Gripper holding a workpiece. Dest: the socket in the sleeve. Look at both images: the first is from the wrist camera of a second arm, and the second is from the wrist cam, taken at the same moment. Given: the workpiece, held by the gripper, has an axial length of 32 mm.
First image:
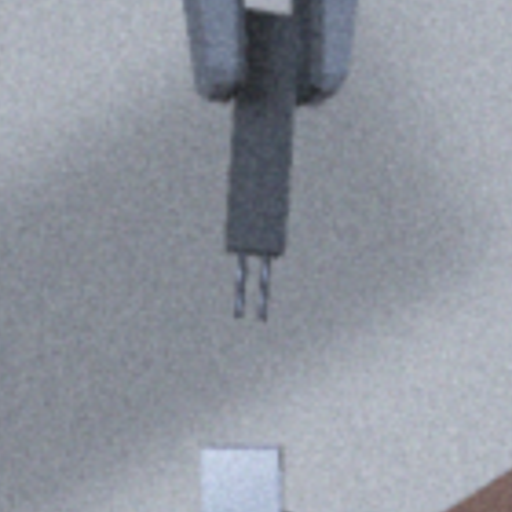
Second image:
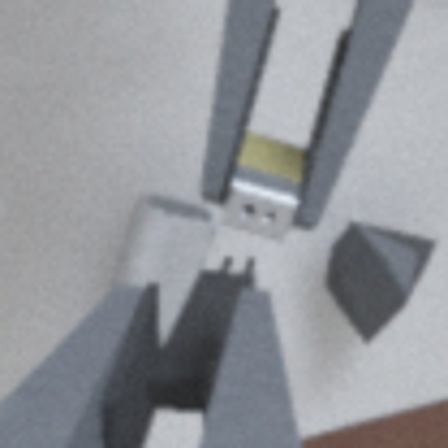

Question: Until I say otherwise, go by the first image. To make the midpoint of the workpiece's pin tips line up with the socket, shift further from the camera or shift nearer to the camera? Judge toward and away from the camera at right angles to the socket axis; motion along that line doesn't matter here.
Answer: nearer
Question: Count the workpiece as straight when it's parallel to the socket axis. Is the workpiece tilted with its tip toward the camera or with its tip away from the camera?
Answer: It's tilted 3° with its tip toward the camera.
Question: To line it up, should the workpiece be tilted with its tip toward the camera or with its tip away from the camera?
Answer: Tilt it 3° with its tip away from the camera.
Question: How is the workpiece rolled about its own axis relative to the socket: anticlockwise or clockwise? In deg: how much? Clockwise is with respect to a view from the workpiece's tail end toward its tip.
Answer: Unclear from this view: probably between 5° anticlockwise and 41° anticlockwise. I'd look again from closer, or from another side.
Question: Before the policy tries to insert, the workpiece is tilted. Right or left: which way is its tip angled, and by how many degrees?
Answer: Left, 4 degrees
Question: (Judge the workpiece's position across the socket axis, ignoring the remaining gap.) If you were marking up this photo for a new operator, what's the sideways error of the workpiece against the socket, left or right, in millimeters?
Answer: Right, 1.0 mm
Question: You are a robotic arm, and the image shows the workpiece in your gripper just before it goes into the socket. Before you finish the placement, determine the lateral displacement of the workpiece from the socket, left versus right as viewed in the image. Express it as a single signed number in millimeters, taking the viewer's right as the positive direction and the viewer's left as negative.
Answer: +1.0 mm
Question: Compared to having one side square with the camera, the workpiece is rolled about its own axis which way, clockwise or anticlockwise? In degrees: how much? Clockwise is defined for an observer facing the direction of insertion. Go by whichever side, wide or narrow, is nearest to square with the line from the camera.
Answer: Hard to tell from this view: somewhere between 11° clockwise and 40° anticlockwise. A closer look or another angle would help.
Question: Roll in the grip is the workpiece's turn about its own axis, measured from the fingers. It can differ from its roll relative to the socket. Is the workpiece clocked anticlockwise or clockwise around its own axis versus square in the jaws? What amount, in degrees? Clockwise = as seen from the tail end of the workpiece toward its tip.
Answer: Hard to tell from this view: somewhere between 16° clockwise and 20° anticlockwise. A closer look or another angle would help.
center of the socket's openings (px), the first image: (243, 444)
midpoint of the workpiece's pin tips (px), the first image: (250, 319)
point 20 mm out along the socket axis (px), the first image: (240, 254)
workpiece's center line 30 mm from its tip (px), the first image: (268, 34)
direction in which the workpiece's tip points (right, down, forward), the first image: [-0.07, 1.00, 0.06]
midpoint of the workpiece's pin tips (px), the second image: (240, 260)
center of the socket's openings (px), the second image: (259, 213)
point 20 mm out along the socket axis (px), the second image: (245, 272)
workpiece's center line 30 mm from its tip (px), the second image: (185, 386)
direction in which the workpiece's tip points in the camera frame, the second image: [0.09, -0.38, 0.92]
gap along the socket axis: 13.3 mm
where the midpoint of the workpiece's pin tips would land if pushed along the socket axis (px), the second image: (249, 221)
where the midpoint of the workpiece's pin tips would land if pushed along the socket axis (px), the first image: (252, 443)
